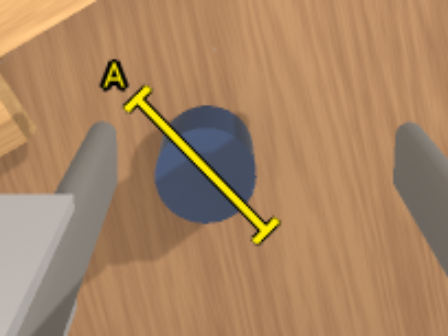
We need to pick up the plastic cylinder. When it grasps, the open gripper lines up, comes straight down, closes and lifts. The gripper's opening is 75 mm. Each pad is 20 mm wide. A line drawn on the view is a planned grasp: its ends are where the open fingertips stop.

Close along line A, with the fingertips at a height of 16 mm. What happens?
It's held firmly, and lifts cleanly.
